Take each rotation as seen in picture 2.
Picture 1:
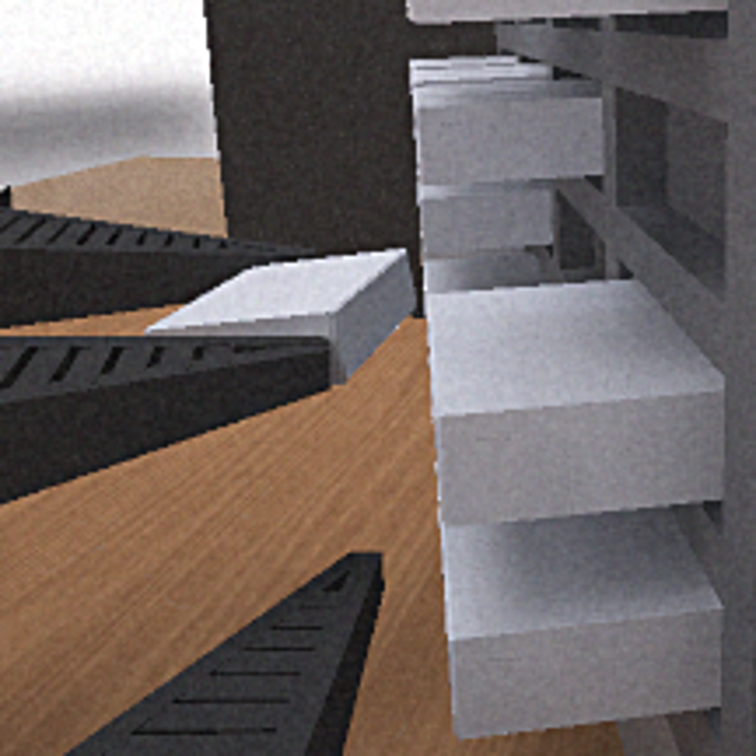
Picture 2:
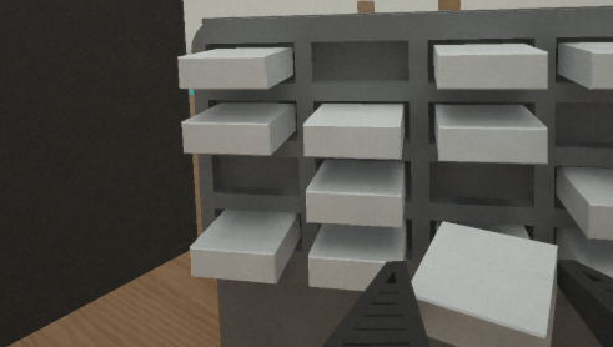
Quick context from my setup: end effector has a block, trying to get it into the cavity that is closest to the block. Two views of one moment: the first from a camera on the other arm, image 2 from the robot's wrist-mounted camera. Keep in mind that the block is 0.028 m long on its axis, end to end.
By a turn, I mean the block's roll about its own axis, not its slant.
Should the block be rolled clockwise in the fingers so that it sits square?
Yes
